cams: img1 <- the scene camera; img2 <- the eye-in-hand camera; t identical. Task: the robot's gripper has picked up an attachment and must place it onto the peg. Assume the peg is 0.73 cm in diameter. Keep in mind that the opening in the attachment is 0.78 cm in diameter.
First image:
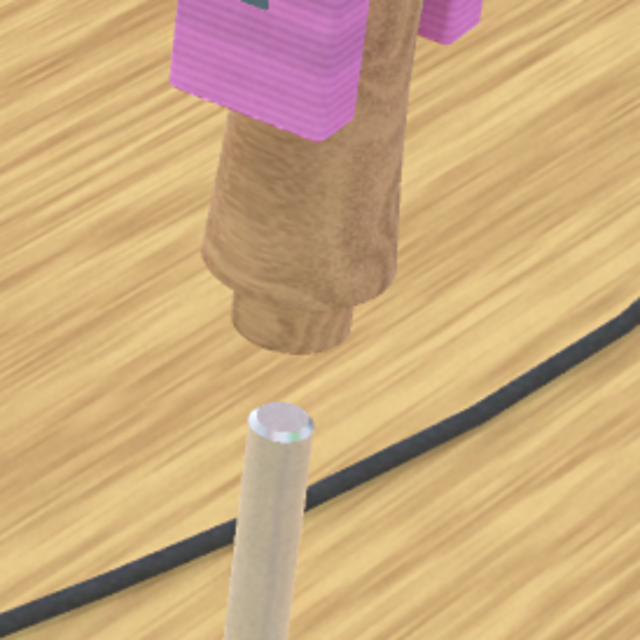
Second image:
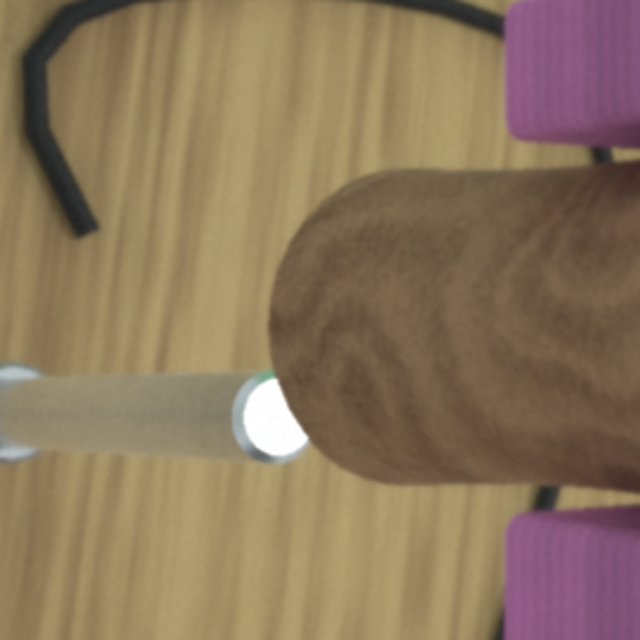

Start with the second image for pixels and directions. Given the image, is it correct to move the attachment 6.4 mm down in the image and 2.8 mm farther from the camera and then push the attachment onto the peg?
Yes. It's already straight, so go ahead.

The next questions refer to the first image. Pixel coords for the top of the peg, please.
(282, 417)

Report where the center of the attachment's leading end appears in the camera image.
(290, 323)

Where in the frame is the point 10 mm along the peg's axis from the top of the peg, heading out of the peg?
(291, 342)

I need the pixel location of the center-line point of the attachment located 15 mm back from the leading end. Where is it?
(305, 202)

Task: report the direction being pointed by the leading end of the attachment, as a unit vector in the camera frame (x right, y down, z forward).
[-0.07, 0.86, 0.51]

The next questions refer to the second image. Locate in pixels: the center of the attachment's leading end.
(352, 326)

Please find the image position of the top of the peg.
(279, 416)

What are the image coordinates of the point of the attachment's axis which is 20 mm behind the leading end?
(513, 326)

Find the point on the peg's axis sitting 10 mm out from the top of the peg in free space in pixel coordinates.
(340, 417)

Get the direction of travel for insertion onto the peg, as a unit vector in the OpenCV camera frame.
[-0.59, 0.08, 0.80]

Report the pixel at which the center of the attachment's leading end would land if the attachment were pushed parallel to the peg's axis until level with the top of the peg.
(245, 334)

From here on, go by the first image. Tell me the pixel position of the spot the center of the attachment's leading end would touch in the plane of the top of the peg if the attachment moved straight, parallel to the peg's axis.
(274, 453)
